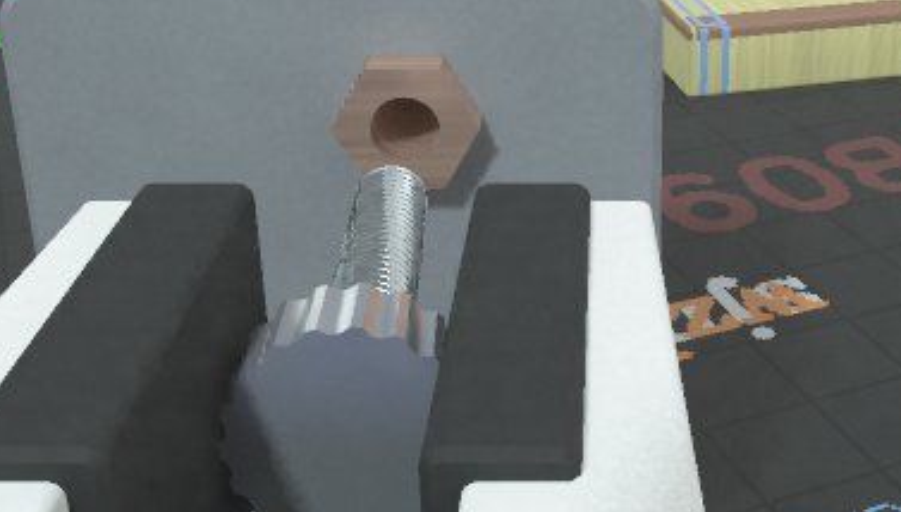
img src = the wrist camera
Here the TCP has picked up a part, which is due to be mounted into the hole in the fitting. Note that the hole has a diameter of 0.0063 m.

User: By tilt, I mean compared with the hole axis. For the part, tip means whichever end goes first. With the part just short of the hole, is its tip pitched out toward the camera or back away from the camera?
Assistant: Back away from the camera
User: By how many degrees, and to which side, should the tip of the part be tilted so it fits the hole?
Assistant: 2° to the right
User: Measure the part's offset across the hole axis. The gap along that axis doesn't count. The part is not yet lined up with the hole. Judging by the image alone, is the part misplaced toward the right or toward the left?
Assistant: Toward the right
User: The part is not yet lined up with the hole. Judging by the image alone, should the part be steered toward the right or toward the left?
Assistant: Toward the left
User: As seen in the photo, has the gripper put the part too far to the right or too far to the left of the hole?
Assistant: It has put it too far to the right.
